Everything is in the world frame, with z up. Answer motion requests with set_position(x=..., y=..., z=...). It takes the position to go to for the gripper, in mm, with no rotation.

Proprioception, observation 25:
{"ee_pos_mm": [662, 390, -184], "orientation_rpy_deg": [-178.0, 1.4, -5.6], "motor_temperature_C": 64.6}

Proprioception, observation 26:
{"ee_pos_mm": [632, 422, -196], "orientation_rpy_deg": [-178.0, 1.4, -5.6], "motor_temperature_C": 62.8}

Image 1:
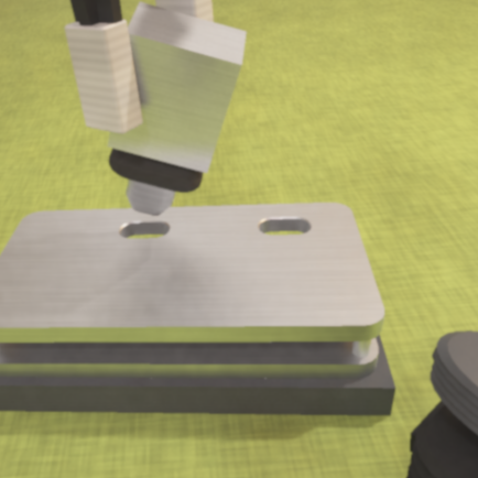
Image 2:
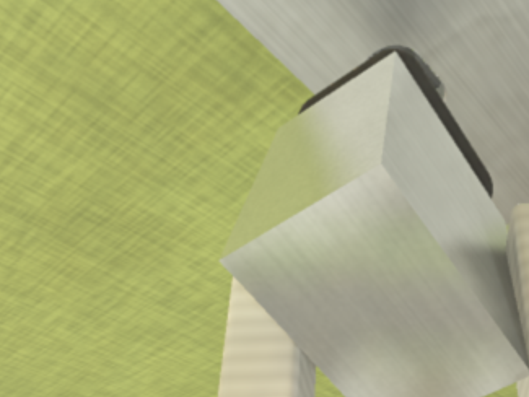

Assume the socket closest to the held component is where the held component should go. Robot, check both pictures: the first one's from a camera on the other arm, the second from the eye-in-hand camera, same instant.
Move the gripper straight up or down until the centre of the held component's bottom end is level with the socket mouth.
set_position(x=632, y=422, z=-206)
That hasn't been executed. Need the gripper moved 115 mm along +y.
set_position(x=632, y=537, z=-196)
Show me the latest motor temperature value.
62.8 C
